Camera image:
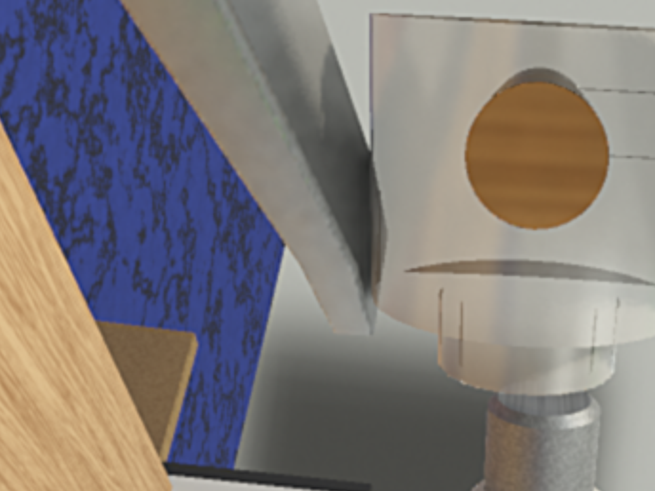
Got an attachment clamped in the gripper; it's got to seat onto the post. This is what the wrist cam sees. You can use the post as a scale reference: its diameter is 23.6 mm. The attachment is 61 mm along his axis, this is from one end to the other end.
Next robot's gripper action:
Move the attachment 4 mm right and 11 mm to the far side. Then slide it straight on.
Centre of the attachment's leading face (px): (526, 363)
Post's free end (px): (544, 397)
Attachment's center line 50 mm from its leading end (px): (540, 90)
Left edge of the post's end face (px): (497, 394)
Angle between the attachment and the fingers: 43°
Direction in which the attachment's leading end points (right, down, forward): [-0.05, 0.93, 0.35]
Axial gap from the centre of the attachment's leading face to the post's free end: 11 mm
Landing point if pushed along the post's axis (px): (523, 417)
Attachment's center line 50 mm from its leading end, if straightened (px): (540, 90)
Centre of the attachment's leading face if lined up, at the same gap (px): (547, 345)
